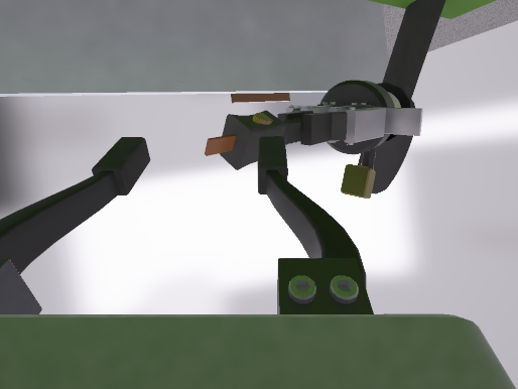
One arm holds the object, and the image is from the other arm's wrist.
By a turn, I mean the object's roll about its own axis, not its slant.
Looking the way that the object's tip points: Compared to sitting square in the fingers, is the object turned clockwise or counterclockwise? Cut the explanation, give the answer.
counterclockwise
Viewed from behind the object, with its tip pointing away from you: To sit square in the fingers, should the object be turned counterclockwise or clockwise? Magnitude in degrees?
clockwise, 25.3 degrees
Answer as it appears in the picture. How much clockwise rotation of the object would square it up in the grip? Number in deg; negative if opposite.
-25.3
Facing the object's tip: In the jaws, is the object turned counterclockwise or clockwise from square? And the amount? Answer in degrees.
clockwise, 25.3 degrees
